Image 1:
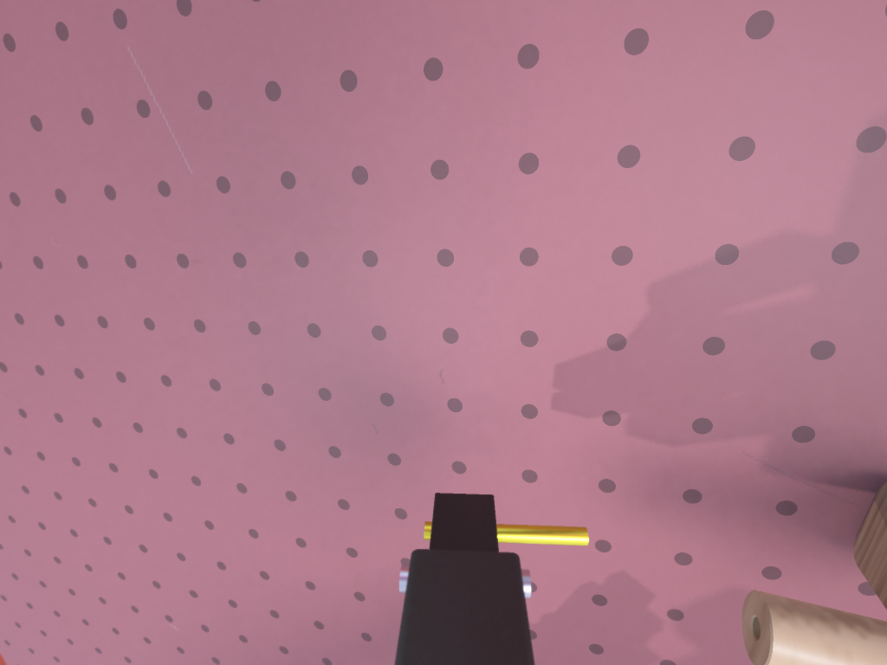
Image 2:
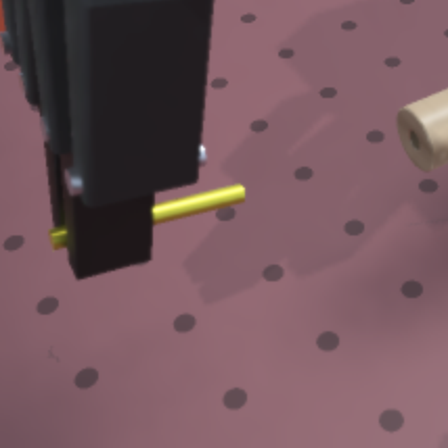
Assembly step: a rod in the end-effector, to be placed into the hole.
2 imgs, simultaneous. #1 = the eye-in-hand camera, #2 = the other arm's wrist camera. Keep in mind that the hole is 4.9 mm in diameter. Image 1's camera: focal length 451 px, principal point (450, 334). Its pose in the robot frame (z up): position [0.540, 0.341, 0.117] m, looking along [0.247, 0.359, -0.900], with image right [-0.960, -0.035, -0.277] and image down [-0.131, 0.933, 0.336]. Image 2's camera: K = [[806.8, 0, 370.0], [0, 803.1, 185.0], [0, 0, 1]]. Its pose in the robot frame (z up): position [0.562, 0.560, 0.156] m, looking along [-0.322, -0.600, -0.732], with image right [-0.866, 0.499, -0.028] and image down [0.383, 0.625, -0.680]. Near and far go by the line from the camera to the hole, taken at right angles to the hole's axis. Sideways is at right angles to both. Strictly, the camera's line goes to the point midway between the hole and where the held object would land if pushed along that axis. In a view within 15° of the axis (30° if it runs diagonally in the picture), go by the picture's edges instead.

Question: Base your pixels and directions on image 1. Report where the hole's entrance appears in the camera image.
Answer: (755, 627)

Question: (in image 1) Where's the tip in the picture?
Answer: (586, 536)

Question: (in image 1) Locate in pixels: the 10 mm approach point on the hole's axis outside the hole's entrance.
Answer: (709, 616)

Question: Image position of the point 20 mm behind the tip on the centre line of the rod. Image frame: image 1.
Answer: (510, 533)

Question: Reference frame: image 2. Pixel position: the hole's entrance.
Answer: (413, 140)

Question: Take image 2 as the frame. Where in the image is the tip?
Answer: (241, 193)

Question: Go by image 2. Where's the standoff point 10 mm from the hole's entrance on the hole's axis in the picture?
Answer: (377, 155)

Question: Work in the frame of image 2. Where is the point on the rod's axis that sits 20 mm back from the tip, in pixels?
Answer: (158, 213)

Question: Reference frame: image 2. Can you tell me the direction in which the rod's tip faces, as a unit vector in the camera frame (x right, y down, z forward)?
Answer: [0.83, -0.22, 0.50]

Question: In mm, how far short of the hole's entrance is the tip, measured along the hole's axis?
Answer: 41.0 mm

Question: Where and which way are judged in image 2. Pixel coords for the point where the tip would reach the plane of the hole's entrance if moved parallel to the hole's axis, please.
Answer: (390, 130)

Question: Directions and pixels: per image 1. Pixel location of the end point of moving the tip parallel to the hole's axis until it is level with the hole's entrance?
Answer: (760, 576)

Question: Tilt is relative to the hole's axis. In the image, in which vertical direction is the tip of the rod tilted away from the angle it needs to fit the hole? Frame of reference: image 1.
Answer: Up

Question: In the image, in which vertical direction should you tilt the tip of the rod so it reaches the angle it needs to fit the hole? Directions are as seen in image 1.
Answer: Down

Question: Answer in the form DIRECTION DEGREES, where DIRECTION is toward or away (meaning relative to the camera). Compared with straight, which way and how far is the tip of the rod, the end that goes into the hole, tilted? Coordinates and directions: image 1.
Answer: away 9

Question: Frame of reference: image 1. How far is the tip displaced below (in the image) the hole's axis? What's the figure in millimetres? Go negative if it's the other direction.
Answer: -11.4

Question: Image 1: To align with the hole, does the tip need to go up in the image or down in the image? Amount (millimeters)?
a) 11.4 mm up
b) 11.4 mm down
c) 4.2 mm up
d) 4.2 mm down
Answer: b

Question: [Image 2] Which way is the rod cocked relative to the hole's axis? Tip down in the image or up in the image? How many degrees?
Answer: 8 degrees down

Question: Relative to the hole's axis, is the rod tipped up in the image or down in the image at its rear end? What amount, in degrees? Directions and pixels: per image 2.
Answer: 8 degrees up
